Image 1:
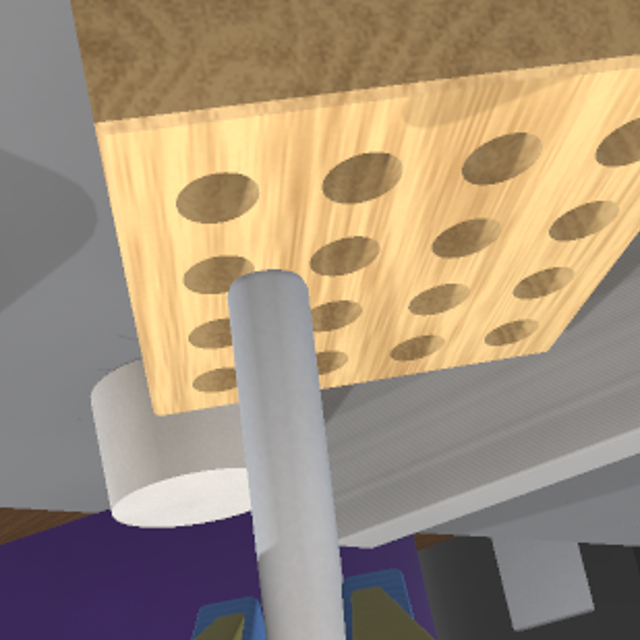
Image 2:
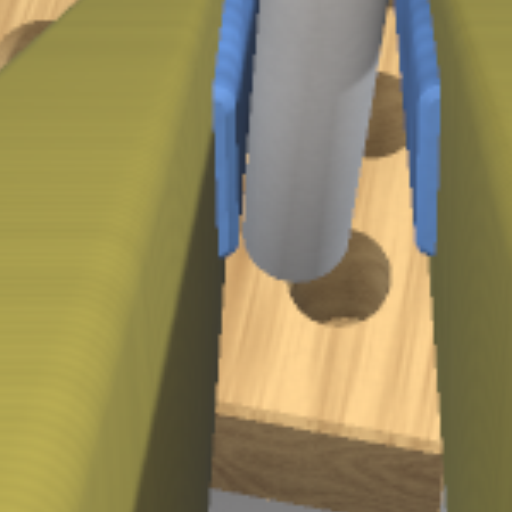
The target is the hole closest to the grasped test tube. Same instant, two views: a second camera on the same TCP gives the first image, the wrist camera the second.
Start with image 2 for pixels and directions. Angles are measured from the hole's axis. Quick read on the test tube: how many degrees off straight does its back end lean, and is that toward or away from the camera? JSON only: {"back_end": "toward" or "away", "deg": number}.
{"back_end": "away", "deg": 4.0}
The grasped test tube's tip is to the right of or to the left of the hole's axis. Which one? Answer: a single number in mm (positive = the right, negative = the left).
-3.6
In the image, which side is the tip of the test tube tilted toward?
Left
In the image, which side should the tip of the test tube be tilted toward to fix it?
Right
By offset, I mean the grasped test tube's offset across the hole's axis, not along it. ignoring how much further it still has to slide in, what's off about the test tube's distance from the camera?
it's too close
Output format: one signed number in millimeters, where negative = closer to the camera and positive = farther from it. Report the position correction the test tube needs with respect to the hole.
1.3
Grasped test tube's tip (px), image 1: [266, 285]
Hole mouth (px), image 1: [218, 199]
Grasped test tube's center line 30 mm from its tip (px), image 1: [298, 553]
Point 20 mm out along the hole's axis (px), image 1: [252, 362]
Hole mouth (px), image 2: [339, 276]
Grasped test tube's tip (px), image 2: [295, 238]
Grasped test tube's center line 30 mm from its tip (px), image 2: [318, 36]
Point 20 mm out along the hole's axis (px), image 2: [333, 182]
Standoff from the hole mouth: 12.4 mm
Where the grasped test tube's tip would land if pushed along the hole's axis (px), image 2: [301, 293]
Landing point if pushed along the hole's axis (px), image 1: [244, 183]
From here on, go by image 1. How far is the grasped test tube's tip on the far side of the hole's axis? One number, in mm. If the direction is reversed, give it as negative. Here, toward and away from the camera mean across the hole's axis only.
-1.8
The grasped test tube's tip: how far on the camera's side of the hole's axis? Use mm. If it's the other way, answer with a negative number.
1.8
